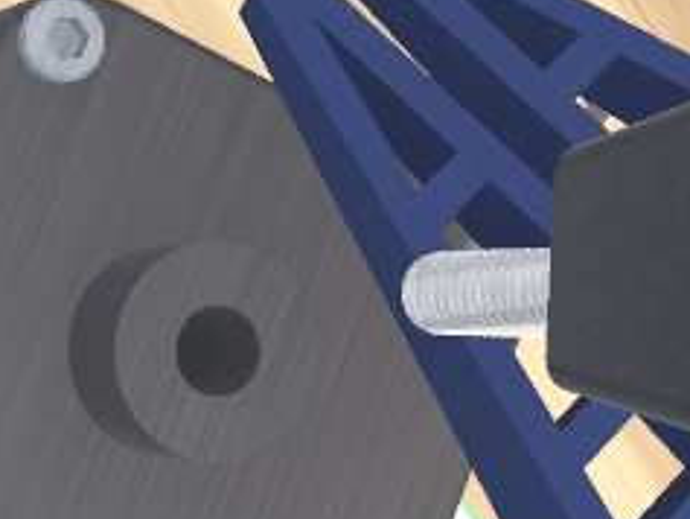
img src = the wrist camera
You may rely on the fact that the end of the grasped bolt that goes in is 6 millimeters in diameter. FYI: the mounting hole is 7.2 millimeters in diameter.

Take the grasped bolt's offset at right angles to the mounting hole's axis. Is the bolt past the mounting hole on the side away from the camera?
Yes
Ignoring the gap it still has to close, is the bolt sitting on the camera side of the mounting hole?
No
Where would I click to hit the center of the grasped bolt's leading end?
(435, 293)
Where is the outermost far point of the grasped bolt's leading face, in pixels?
(470, 293)
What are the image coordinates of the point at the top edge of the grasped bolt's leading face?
(436, 252)
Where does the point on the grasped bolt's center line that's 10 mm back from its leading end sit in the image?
(508, 292)
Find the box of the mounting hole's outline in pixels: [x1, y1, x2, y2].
[175, 305, 260, 397]
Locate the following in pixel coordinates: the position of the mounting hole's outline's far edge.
(260, 351)
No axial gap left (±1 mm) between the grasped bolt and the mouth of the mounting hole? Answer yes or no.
No
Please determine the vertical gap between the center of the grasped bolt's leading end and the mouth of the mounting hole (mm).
20 mm
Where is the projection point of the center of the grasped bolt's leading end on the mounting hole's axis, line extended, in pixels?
(332, 354)
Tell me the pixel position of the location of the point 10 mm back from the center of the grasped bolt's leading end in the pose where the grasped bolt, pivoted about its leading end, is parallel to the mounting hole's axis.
(507, 291)
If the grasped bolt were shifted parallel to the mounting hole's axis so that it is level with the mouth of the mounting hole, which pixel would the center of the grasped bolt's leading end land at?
(314, 295)
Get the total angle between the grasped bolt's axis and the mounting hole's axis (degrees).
0°
